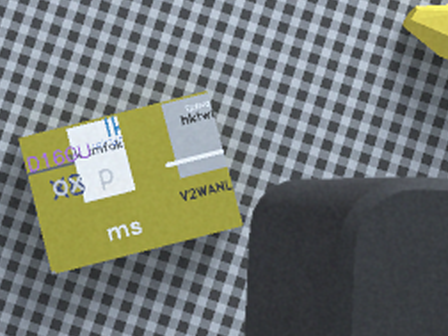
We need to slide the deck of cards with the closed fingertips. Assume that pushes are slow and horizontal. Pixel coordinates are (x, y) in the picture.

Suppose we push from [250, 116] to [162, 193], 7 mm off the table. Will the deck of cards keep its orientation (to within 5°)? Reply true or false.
false
